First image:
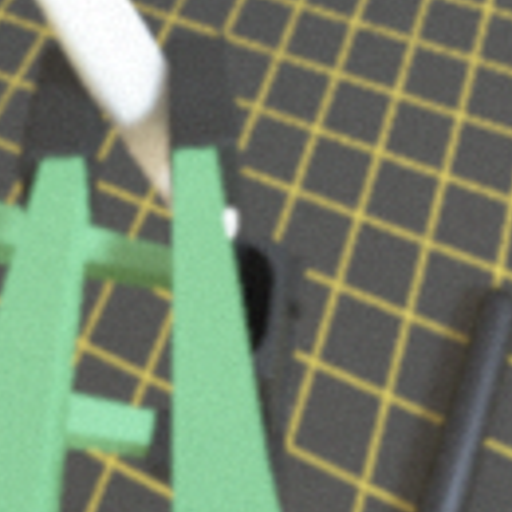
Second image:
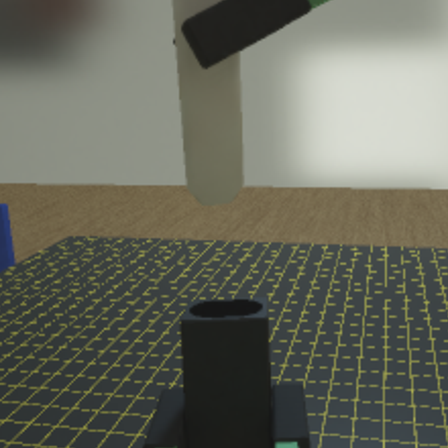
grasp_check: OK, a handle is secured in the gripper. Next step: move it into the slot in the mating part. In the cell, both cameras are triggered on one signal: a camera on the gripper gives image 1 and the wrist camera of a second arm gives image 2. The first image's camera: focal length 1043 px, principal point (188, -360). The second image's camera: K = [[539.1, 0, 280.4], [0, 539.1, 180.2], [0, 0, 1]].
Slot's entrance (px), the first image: (237, 298)
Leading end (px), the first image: (219, 216)
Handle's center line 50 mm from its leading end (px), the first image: (94, 22)
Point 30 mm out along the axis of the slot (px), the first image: (231, 213)
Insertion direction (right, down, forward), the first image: [0.06, 0.79, 0.61]
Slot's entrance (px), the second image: (226, 308)
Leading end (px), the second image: (216, 201)
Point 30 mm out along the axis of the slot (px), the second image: (220, 181)
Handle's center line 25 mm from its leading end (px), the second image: (210, 91)
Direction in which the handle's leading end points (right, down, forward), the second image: [0.00, 0.92, 0.39]
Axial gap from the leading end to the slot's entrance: 26 mm
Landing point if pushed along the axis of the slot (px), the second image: (221, 311)
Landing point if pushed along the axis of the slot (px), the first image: (226, 289)

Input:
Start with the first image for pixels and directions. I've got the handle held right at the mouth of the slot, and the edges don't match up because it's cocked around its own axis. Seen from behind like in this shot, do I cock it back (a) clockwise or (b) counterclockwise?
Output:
a

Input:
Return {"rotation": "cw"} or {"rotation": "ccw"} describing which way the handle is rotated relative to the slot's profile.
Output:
{"rotation": "ccw"}

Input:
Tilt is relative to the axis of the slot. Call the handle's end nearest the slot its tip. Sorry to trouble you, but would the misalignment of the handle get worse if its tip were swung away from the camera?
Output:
No

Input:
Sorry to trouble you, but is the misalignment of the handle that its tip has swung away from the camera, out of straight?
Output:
No

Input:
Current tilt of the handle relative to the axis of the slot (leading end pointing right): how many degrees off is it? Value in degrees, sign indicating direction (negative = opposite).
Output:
15

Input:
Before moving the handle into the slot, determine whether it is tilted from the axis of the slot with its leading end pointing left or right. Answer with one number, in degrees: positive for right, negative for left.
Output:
15

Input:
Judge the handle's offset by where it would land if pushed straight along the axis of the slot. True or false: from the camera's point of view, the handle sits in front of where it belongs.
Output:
False

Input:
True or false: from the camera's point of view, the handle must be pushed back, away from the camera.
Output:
False

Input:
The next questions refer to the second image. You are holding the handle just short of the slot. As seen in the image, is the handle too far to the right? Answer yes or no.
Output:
No
